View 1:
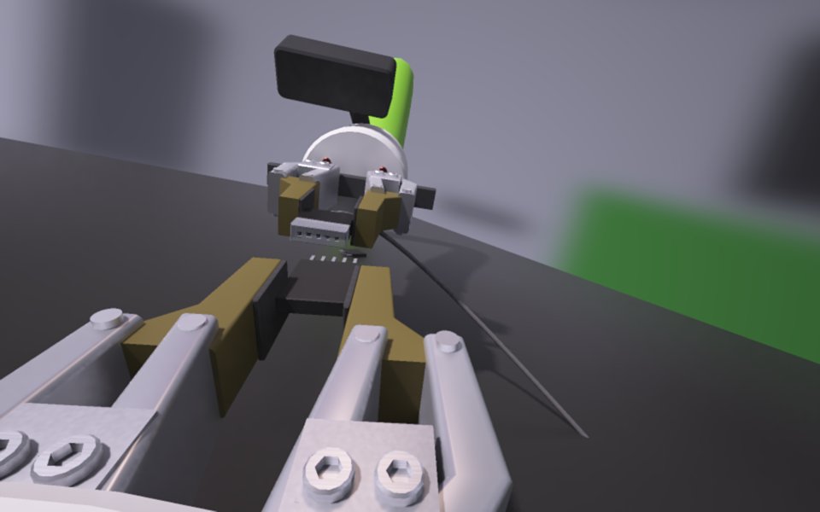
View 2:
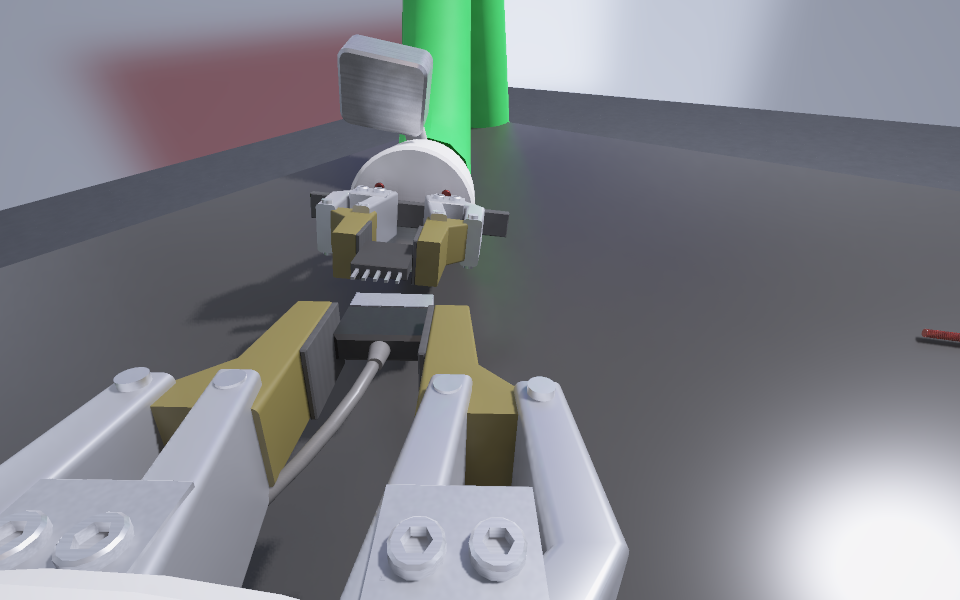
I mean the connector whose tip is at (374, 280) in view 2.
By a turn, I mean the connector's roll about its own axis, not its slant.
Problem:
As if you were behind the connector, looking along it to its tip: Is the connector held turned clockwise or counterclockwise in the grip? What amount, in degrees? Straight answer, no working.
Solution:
0°
